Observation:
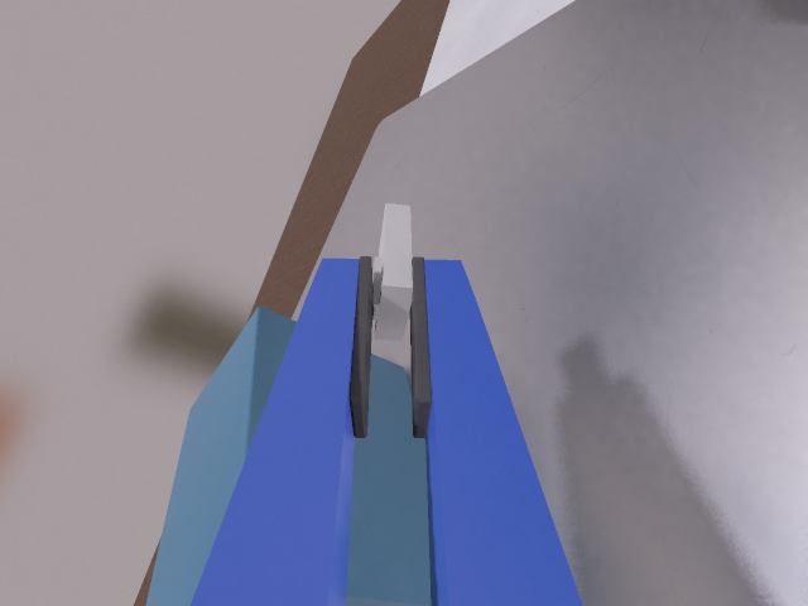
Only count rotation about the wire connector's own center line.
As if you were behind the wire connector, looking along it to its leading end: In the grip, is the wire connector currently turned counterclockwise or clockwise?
Clockwise
